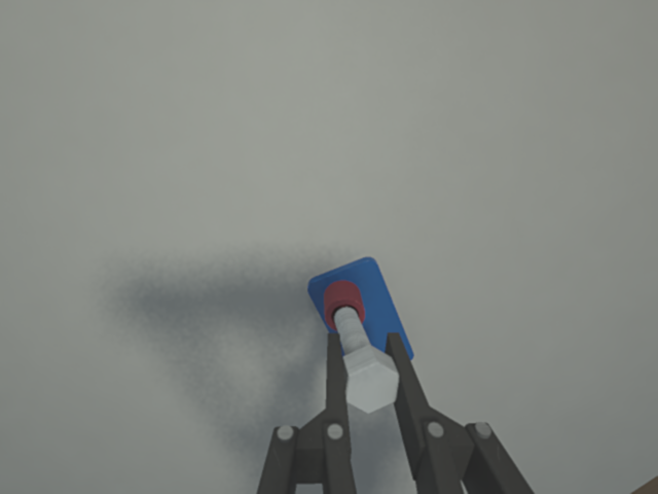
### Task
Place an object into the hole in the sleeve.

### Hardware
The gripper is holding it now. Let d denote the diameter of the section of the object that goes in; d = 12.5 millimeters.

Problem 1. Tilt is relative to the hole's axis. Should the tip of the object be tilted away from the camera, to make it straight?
No

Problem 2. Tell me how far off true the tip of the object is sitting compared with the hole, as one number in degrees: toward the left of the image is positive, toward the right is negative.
6°

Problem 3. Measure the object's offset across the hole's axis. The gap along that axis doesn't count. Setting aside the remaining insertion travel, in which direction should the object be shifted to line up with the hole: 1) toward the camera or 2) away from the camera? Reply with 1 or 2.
2

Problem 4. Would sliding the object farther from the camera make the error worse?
No

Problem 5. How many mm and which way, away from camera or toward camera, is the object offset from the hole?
2 mm toward the camera.
